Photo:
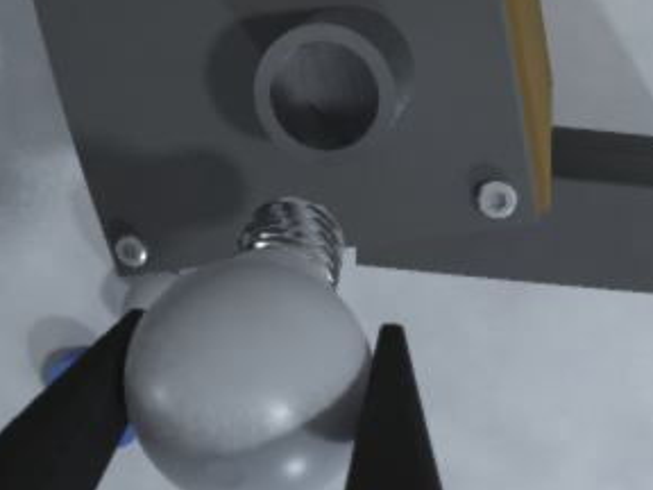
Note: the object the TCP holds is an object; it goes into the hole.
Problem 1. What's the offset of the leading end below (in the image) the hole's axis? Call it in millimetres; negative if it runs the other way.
17.0

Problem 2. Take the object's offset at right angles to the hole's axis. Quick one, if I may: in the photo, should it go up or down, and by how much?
Up, 17.0 mm

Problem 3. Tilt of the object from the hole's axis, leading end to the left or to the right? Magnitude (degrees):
7 degrees left

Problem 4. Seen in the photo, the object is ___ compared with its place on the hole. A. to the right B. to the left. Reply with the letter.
B

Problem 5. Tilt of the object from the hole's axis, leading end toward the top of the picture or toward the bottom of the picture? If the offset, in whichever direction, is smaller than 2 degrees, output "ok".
up
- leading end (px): (295, 240)
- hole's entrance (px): (323, 96)
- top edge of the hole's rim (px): (319, 40)
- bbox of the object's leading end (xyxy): [246, 195, 344, 283]
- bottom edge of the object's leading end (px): (301, 283)
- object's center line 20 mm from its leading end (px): (267, 328)
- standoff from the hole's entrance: 9.6 mm
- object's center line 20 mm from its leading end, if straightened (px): (246, 316)
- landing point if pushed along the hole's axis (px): (314, 212)
